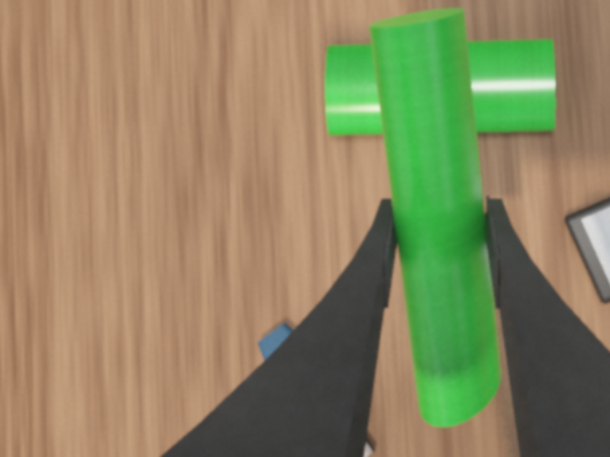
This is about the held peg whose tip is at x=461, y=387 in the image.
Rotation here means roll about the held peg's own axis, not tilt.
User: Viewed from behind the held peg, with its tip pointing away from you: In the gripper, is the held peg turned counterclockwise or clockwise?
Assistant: clockwise
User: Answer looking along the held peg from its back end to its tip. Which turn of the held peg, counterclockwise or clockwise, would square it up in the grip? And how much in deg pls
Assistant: 16.0° counterclockwise
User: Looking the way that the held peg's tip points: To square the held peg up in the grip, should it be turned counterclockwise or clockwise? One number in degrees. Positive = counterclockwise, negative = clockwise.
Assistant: 16.0
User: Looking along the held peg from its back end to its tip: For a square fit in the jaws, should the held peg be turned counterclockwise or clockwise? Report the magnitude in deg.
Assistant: 16.0° counterclockwise
